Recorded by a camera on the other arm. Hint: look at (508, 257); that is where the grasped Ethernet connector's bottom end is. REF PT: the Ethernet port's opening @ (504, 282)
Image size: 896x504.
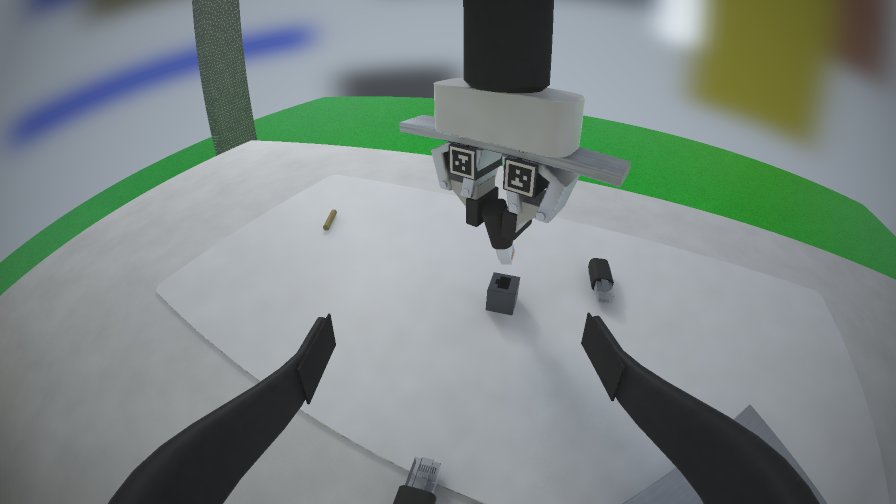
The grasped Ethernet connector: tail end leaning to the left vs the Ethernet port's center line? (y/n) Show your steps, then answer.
Tip at (508, 257)
30 mm back along its center line: (497, 221)
If it were straight, that would be at (512, 215)
The difference has a component of 13.8 px to the left
At about 1.76 px/mm, that's 13.8 / 1.76 = 7.8 mm
Its tail end leans asin(7.8 / 30) = 15° that way, so its tip points to the right
Final answer: Yes
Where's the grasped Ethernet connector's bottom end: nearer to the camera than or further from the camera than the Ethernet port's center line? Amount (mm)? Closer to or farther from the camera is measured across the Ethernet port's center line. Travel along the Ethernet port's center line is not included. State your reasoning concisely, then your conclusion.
Tip at (508, 257), Ethernet port at (504, 282)
Gap along the axis ≈ 15.2 mm
Pushed straight in, it lands at (505, 277)
Its miss has a component of 5.6 px further from the camera
Scale that way ≈ 0.97 px/mm
Offset = 5.6 / 0.97 = 5.8 mm
Final answer: 5.8 mm further
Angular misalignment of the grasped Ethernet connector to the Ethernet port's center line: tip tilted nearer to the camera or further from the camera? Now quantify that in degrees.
12 degrees further
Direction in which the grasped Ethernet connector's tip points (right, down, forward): [0.30, 0.70, 0.65]
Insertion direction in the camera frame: [0.01, 0.83, 0.56]
